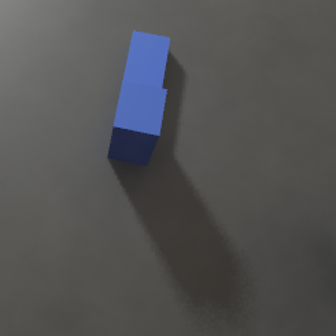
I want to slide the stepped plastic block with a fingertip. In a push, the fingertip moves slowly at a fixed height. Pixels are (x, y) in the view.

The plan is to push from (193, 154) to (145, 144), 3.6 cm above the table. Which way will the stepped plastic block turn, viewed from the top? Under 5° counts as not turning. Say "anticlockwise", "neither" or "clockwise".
clockwise
